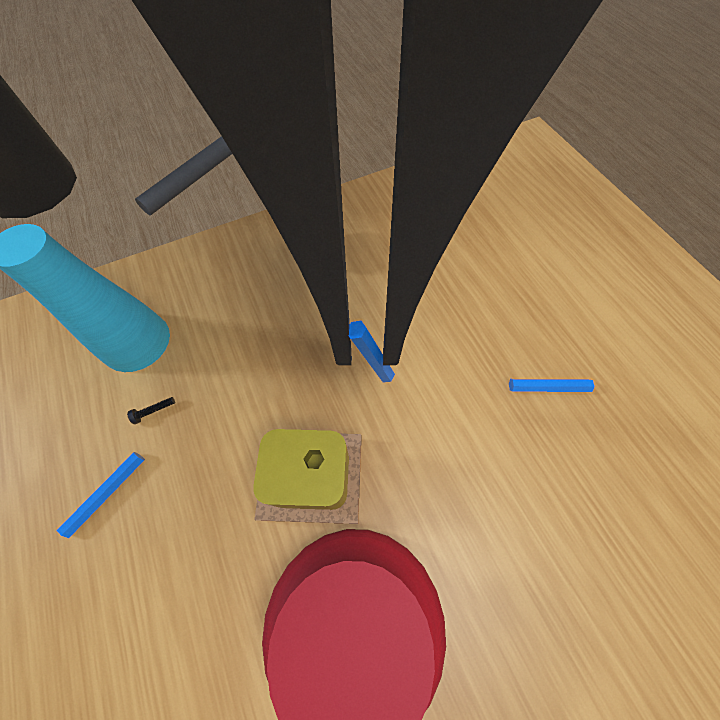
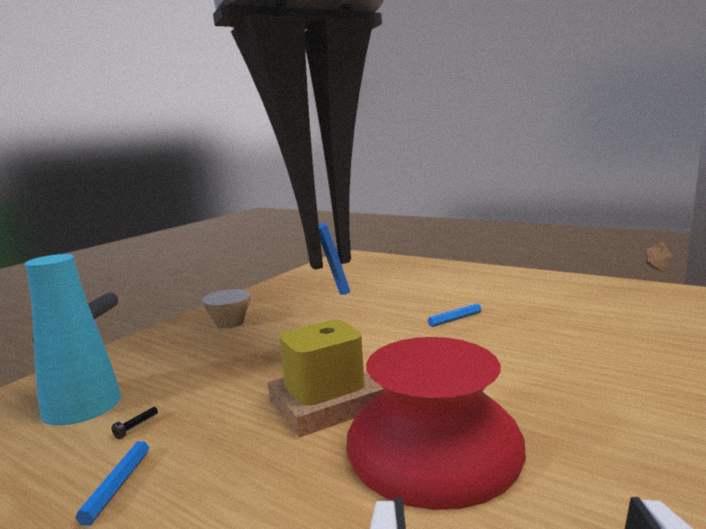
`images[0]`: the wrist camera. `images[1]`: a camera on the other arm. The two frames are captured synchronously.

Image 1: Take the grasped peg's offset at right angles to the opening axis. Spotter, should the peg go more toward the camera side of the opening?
Yes
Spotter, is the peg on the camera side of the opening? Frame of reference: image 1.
No
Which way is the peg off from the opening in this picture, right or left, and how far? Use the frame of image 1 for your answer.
Right, 33.6 mm
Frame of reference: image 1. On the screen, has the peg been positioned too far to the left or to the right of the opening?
It has been positioned too far to the right.
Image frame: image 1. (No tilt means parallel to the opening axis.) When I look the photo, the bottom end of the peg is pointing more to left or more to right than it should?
right
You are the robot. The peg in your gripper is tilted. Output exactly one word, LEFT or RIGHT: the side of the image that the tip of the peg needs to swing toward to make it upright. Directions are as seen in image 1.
LEFT
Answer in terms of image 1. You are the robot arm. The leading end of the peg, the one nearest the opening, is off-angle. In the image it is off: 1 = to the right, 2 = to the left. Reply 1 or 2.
1
